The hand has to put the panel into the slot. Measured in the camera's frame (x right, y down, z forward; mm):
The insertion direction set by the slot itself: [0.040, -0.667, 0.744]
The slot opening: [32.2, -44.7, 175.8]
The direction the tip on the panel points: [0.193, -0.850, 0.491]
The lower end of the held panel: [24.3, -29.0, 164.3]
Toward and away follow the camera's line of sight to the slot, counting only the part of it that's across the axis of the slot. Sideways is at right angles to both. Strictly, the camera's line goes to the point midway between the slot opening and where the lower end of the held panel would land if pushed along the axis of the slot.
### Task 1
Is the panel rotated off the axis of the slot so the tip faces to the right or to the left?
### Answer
Right
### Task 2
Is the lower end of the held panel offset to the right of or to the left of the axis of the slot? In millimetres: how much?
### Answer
8 mm left
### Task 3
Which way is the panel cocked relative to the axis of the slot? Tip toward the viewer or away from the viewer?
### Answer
Toward
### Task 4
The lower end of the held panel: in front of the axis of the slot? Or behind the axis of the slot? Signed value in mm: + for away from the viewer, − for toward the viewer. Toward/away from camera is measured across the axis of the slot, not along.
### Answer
2
